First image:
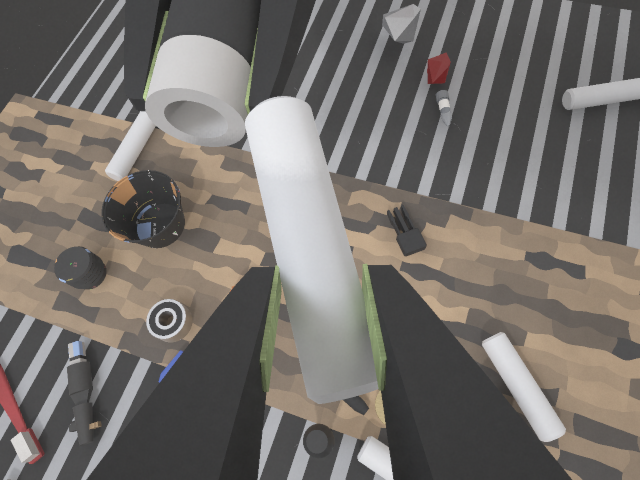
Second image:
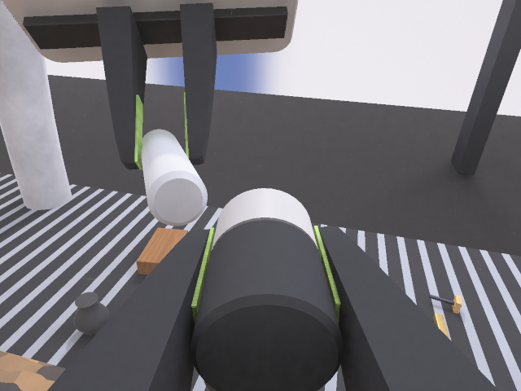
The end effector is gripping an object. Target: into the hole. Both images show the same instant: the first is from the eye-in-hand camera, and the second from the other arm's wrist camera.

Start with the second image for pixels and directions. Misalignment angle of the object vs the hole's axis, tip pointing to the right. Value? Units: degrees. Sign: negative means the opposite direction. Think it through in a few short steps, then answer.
Tip at (179, 201)
50 mm back along its center line: (164, 161)
If it were straight, that would be at (201, 153)
The difference has a component of 34.6 px to the left
At about 2.24 px/mm, that's 34.6 / 2.24 = 15.4 mm
Its back end leans asin(15.4 / 50) = 18° that way, so its tip points to the right
Final answer: 18

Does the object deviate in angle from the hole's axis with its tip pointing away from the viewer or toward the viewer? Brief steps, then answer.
Tip at (179, 201)
50 mm back along its center line: (164, 161)
If it were straight, that would be at (201, 153)
The difference has a component of 13.7 px away from the viewer
At about 2.08 px/mm, that's 13.7 / 2.08 = 6.6 mm
Its back end leans asin(6.6 / 50) = 8° that way, so its tip points toward the viewer
Final answer: toward

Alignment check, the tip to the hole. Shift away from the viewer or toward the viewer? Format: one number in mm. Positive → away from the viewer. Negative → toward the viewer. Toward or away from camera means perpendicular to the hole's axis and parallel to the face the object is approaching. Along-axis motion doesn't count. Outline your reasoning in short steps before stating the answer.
The second image: tip at (179, 201), hole at (264, 231)
The first image: tip at (277, 113), hole at (196, 120)
Let g be the gap along the axis, d the offset away from the second image's camera, and s the offset to the right in the second image
s ≈ -29.2 mm
In the second image it looks 10.5 mm out along the axis: 0.51 g - 0.83 d - 0.21 s = 10.5
In the first image it looks -8.2 mm out along the axis: 0.85 g + 0.42 d + 0.31 s = -8.2
Solving: g = 2.8 mm, d = -3.6 mm
Final answer: 3.6

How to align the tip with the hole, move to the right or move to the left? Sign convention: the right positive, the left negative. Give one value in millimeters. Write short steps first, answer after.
Tip at (179, 201), hole at (264, 231)
Gap along the axis ≈ 2.8 mm
Pushed straight in, it lands at (177, 204)
Its miss has a component of 90.3 px to the left
Scale that way ≈ 3.1 px/mm
Offset = 90.3 / 3.1 = 29.1 mm
Final answer: 29.1

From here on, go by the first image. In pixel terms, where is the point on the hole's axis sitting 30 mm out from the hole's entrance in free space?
(178, 207)

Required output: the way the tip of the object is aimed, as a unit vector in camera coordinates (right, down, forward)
[-0.24, -0.93, 0.27]

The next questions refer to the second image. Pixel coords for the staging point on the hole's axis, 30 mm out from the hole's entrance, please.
(263, 193)

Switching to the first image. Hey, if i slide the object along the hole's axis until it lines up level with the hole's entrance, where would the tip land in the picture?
(278, 105)
